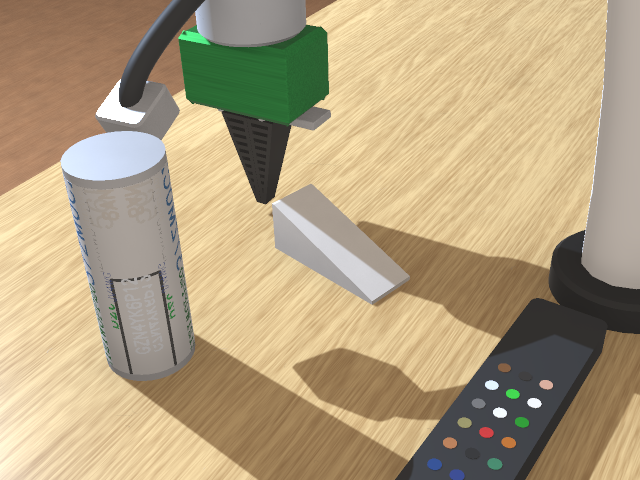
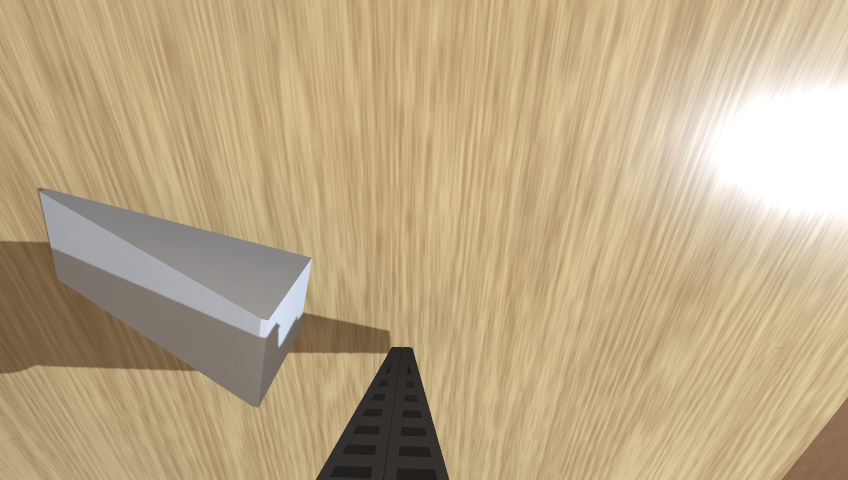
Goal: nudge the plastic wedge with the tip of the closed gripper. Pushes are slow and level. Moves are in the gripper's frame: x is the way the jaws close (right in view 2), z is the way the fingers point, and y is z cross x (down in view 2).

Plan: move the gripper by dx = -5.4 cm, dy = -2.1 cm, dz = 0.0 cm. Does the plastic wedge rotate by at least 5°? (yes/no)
no

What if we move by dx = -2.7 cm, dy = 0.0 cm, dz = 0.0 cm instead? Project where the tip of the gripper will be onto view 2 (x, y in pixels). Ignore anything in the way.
(335, 356)
